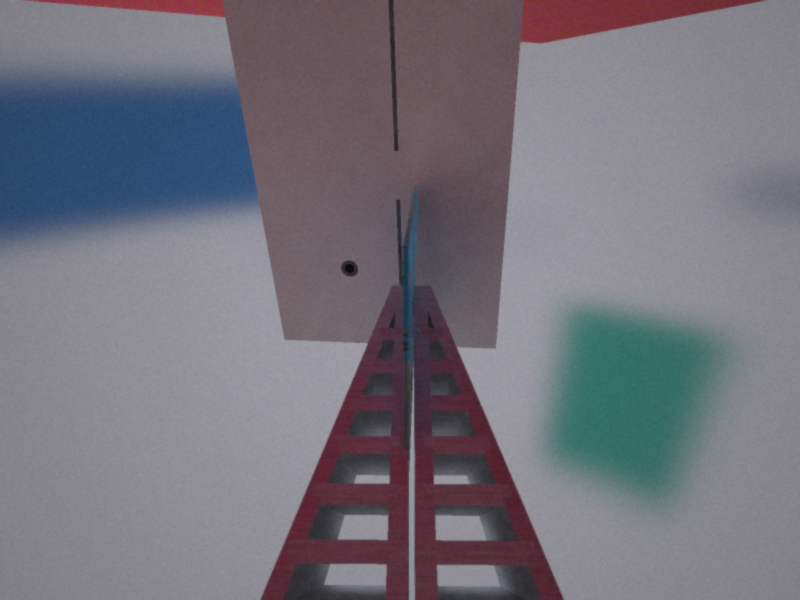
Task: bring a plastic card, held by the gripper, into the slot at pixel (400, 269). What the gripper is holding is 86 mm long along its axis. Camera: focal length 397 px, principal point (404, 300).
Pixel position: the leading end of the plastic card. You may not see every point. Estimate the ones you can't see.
(415, 258)
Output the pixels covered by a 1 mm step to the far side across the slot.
2.4
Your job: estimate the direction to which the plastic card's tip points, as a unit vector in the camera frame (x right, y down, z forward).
[0.04, -0.38, 0.92]
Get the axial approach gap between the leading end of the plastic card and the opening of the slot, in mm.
2
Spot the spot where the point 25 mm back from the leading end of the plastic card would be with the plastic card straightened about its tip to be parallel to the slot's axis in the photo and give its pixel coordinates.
(407, 283)
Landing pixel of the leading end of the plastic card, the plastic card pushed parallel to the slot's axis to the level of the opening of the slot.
(415, 257)
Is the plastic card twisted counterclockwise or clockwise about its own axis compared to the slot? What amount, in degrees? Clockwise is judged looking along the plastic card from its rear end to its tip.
1° clockwise
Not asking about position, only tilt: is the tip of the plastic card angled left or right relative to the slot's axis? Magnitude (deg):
4° left
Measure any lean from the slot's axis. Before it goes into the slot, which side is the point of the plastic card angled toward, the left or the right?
It's angled toward the left.
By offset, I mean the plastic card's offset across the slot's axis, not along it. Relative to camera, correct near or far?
Far
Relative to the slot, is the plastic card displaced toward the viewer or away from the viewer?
Toward the viewer
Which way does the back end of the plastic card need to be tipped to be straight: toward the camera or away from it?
The back end needs to be tipped away from the camera.
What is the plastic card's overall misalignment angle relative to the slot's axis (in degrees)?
6
